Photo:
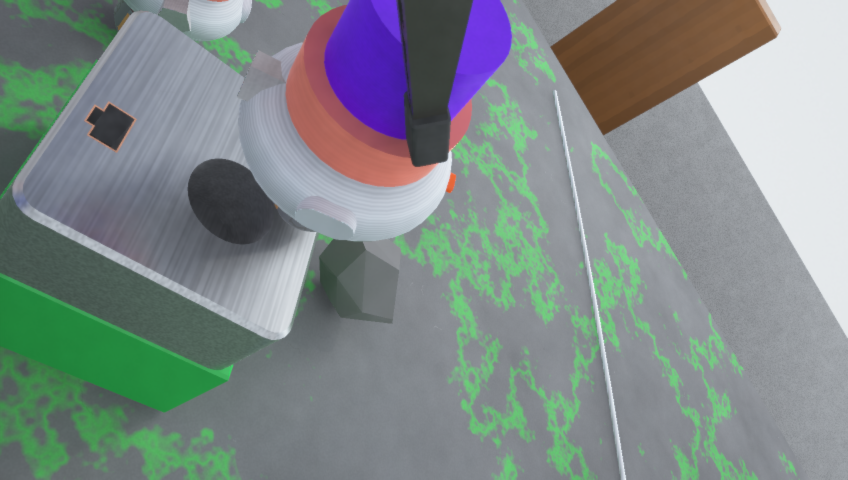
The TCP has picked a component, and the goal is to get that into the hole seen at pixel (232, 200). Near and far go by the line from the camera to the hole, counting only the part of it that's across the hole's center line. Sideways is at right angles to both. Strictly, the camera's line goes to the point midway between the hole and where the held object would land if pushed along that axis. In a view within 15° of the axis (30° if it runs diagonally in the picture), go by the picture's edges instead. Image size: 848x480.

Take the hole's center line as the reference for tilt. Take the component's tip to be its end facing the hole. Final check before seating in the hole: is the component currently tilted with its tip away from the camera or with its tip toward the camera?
It is tilted with its tip 14° away from the camera.
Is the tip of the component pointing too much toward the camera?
No
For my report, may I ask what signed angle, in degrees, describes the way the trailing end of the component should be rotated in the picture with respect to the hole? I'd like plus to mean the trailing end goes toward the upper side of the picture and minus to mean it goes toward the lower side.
-11°
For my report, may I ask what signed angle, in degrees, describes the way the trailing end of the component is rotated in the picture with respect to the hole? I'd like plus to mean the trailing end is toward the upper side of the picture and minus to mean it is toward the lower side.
+11°
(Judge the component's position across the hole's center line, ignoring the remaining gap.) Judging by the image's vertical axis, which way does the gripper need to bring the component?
Up
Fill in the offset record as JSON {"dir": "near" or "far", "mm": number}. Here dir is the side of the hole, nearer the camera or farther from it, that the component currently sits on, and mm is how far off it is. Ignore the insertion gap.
{"dir": "far", "mm": 17.6}
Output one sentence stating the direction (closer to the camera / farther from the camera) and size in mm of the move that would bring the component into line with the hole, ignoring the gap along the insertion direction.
Move it 17.6 mm closer to the camera.
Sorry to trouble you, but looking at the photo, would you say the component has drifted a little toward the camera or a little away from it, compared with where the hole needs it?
away
